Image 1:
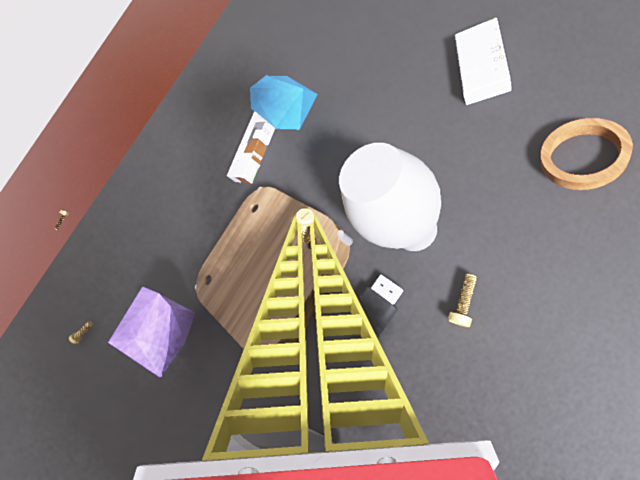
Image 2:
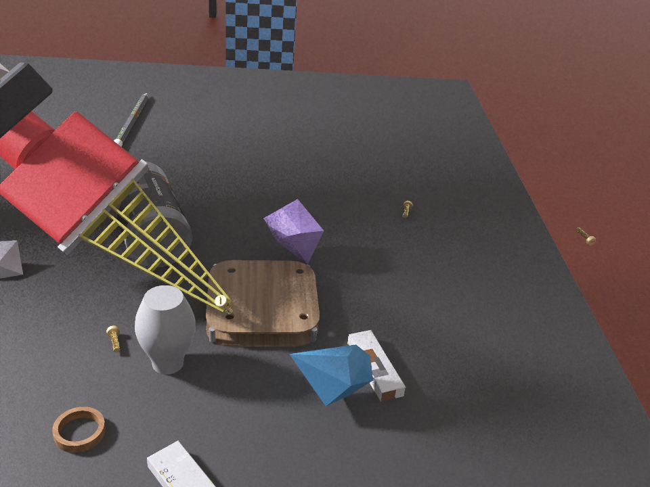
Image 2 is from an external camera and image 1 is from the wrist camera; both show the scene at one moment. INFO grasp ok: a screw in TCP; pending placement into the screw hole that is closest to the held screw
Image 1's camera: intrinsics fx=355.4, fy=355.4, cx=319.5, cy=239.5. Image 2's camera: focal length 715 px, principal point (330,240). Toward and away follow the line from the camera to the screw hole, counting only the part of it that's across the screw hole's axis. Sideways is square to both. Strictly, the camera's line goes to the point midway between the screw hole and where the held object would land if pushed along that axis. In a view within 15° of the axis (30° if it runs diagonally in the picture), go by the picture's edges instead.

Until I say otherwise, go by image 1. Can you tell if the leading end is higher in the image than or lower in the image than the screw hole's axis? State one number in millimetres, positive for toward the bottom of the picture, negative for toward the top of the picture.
0
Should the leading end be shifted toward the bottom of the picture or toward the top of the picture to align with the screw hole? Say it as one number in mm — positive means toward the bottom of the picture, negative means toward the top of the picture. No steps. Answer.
0
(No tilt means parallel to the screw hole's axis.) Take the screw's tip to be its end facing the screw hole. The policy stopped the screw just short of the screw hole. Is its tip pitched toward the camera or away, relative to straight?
Its tip is pitched away from the camera.
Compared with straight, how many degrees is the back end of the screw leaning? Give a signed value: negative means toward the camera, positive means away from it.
-18°
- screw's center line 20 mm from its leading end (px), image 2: (221,301)
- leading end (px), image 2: (229,311)
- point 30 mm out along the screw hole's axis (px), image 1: (280,222)
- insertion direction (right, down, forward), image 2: [-0.08, 0.81, 0.58]
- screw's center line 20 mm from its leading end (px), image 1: (305,218)
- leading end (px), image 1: (306,239)
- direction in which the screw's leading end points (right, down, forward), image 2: [0.17, 0.44, 0.88]
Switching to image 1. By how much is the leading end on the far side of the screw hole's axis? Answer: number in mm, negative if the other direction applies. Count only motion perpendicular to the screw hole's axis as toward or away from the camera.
0
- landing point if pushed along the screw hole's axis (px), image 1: (310,242)
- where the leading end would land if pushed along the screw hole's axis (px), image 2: (229,316)
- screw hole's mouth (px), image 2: (229,316)
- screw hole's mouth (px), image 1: (310,242)
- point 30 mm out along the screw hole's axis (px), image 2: (229,286)
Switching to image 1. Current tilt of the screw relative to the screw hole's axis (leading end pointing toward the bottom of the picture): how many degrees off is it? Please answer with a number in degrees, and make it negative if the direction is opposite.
27
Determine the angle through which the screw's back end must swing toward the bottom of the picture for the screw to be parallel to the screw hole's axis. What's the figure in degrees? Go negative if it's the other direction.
27
